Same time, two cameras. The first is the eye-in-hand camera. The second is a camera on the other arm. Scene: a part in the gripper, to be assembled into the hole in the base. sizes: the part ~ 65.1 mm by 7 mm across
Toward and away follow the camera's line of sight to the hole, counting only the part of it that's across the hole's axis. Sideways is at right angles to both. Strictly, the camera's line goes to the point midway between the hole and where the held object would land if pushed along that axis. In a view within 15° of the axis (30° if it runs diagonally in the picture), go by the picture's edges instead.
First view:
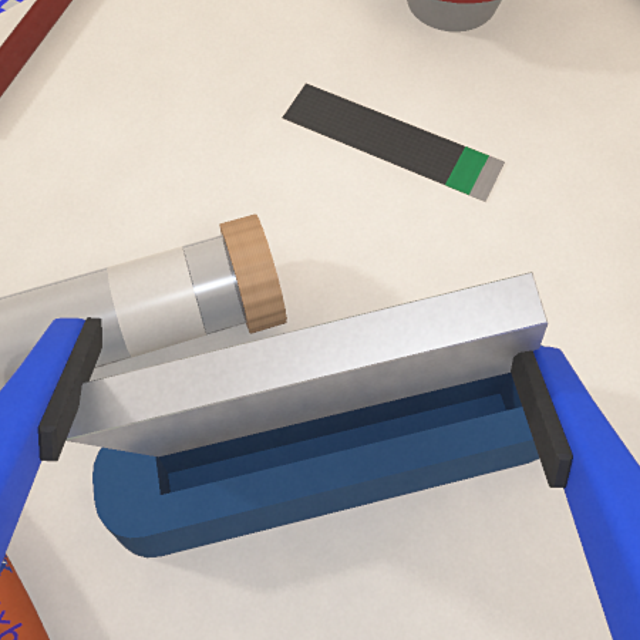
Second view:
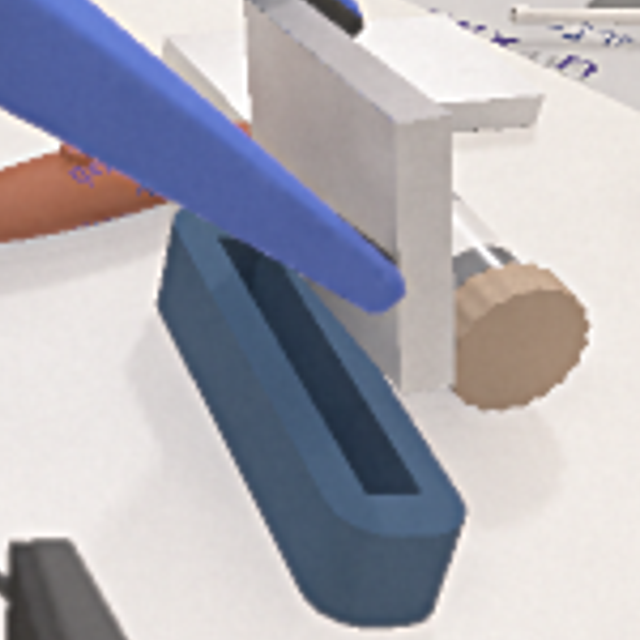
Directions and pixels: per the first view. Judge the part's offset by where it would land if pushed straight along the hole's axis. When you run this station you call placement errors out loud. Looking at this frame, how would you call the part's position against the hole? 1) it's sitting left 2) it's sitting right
1

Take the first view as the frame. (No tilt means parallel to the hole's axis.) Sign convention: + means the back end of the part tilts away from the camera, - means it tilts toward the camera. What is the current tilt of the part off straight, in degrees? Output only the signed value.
-13

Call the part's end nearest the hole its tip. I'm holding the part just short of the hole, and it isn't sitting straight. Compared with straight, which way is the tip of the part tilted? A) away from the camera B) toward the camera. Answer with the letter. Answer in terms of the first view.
A

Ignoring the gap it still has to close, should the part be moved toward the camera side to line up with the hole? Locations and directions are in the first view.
Yes

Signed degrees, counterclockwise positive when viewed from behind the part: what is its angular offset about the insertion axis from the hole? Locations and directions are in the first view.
-3

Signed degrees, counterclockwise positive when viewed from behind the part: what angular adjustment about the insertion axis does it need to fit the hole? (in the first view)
+3

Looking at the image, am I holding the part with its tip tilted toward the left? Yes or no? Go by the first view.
No

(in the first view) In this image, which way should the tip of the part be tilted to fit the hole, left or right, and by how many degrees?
Left, 8 degrees

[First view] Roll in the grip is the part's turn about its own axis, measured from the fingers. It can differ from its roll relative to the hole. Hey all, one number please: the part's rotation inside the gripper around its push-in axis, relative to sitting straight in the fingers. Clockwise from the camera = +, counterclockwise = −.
-15°

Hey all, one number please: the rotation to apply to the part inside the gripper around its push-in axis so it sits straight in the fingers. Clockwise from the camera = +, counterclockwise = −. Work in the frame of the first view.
15°

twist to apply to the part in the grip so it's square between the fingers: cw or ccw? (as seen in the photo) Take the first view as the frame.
cw
